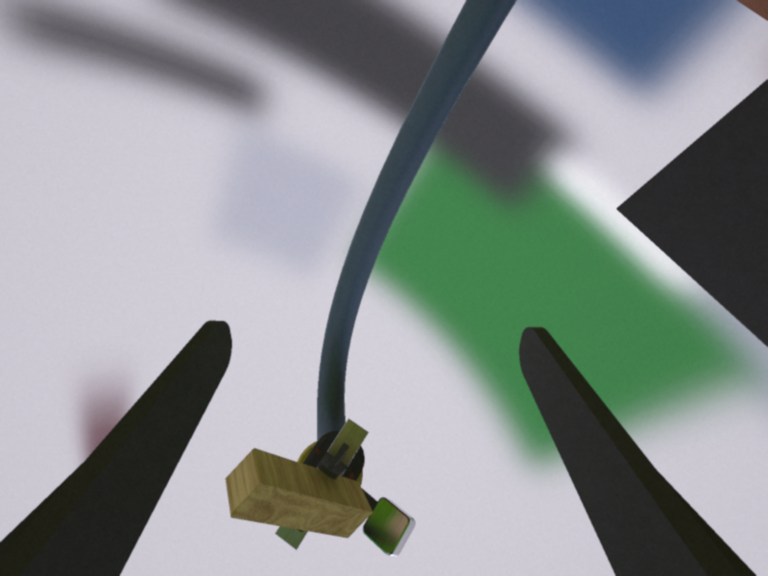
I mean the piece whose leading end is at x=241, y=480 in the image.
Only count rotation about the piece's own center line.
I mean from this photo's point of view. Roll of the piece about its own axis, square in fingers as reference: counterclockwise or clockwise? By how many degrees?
clockwise, 21°

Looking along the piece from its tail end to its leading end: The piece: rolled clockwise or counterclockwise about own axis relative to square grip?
counterclockwise

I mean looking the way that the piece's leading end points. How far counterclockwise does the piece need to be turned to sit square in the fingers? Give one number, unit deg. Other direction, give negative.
-21

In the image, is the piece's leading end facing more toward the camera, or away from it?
toward

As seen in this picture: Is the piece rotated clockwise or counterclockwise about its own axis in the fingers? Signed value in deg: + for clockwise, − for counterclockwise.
21
